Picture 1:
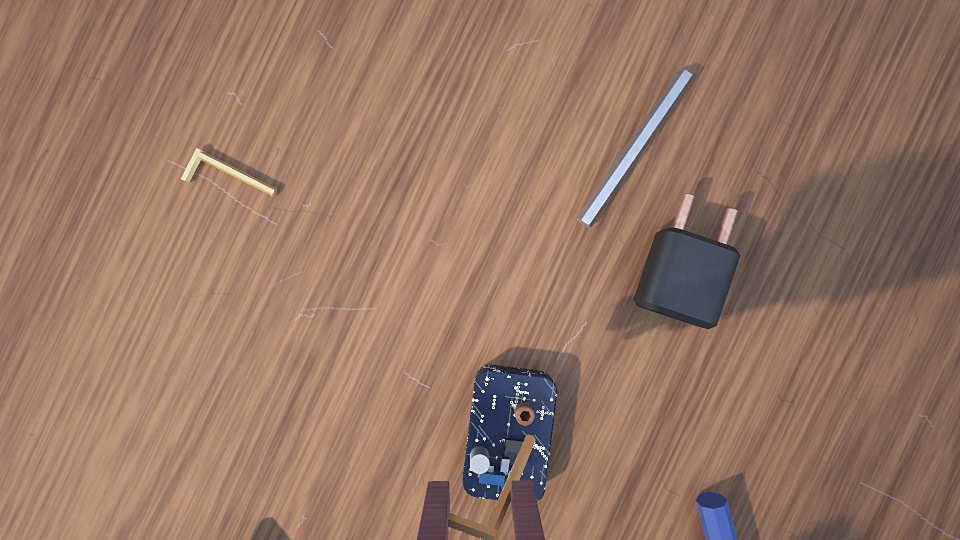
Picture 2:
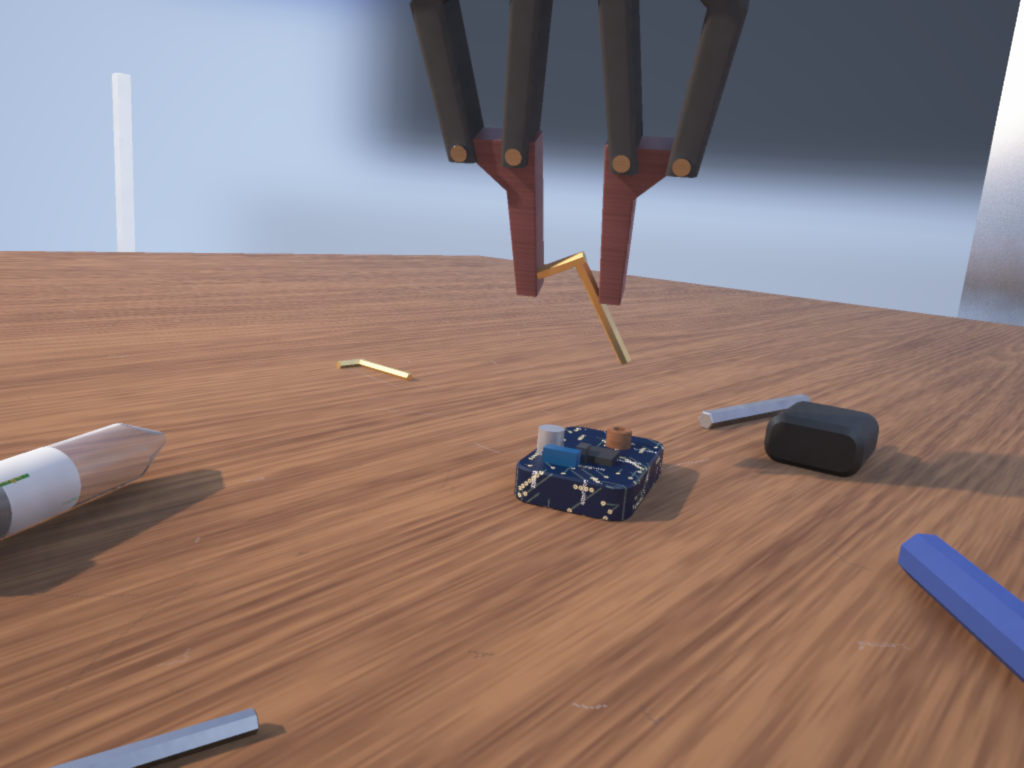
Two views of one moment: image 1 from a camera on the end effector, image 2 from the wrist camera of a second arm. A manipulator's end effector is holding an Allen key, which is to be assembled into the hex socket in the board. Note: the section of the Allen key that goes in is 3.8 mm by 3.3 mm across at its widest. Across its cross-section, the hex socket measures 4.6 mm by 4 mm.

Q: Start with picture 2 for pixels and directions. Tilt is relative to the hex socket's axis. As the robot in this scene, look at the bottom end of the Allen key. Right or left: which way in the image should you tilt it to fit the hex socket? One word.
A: left
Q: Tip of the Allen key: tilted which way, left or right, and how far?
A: 26° to the right
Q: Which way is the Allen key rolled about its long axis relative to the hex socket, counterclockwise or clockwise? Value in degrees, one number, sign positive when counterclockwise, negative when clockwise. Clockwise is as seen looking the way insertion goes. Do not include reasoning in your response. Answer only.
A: 8
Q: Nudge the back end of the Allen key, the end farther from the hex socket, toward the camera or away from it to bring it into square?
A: Away from it
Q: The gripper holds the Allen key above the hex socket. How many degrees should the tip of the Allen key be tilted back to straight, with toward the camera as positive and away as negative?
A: +23°
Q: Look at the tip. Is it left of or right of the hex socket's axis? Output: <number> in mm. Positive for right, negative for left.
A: -0.6
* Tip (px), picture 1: (530, 438)
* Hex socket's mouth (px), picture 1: (525, 416)
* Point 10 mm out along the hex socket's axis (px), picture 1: (528, 425)
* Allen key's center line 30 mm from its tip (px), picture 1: (498, 513)
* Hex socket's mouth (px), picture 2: (619, 429)
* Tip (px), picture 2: (625, 361)
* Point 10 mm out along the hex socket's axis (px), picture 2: (623, 398)
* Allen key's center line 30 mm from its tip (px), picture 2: (587, 279)
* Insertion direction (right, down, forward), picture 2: [-0.08, 0.97, 0.22]
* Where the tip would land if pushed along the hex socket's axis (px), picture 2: (617, 429)
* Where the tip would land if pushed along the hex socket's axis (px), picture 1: (523, 416)
